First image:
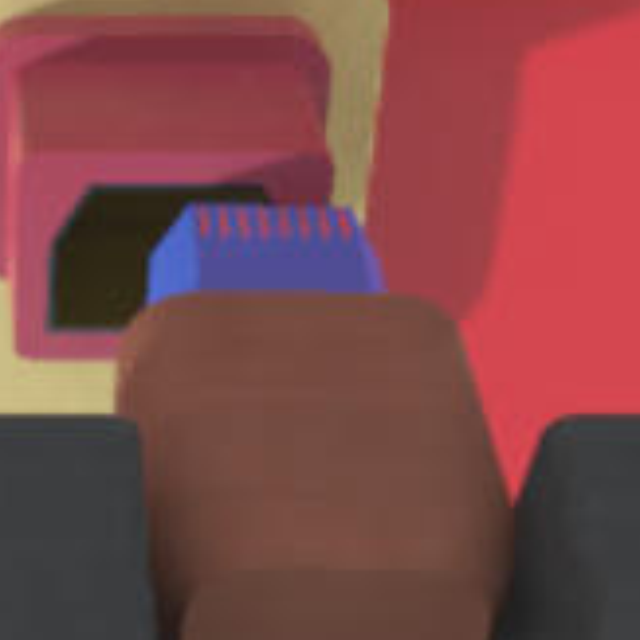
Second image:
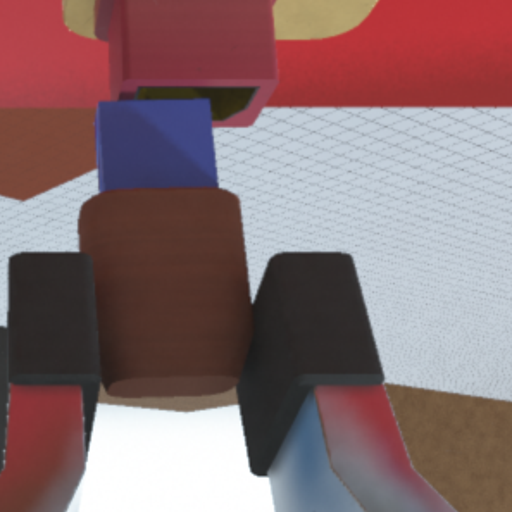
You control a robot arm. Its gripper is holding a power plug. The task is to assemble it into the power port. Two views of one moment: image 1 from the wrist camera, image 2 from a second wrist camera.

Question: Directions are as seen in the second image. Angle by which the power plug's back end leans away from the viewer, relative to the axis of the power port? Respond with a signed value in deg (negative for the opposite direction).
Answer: -4
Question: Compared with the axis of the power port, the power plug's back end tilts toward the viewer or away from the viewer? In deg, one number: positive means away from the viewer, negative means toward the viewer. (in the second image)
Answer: -4
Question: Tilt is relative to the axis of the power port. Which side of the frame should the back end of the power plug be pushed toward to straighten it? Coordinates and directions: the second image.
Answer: Left
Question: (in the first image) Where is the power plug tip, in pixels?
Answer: (262,268)
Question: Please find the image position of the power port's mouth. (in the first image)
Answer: (170,259)
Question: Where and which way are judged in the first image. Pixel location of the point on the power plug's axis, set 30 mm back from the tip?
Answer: (315,560)
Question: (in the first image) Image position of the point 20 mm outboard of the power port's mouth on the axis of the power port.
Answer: (202,419)
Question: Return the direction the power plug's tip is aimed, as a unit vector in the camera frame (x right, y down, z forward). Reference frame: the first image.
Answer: [0.03, -0.60, 0.80]
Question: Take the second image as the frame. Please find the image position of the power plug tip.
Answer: (148,116)
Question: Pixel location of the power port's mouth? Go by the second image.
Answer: (190,104)
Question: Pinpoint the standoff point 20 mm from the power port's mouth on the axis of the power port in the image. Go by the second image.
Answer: (198,245)
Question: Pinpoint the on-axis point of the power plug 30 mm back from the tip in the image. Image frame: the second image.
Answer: (166,329)
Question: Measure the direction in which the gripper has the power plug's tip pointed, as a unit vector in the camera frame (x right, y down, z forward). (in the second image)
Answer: [-0.03, -0.94, 0.33]
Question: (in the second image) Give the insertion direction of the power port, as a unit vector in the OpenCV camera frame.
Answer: [0.00, -0.96, 0.26]
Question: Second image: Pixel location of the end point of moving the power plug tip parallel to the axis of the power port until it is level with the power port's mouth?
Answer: (147,105)
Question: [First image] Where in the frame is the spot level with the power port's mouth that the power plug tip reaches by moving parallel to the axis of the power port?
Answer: (259,256)
